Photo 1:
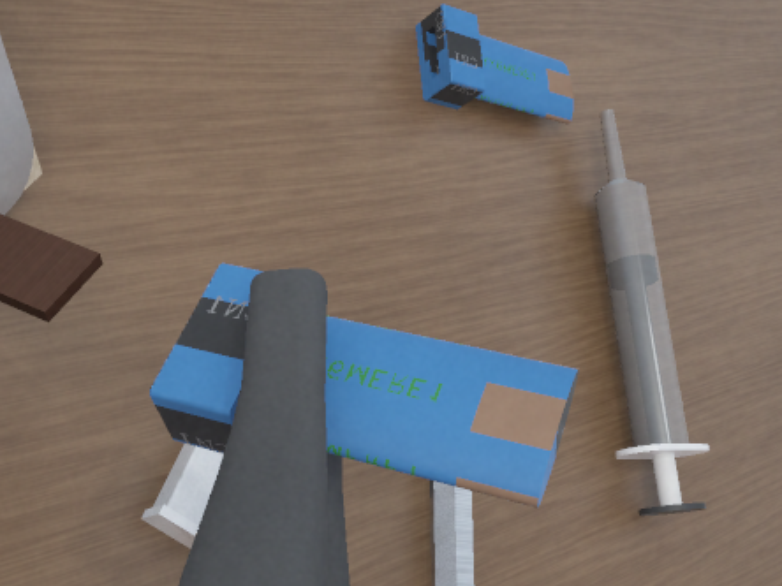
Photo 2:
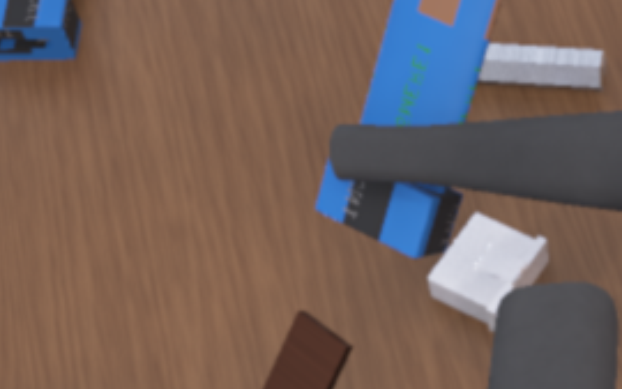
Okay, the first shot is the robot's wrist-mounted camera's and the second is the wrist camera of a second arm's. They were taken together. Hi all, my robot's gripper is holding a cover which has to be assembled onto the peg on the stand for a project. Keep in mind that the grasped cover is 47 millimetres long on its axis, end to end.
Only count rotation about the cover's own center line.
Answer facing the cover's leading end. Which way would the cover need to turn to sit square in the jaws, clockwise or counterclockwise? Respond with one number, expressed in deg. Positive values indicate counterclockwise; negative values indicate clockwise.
5
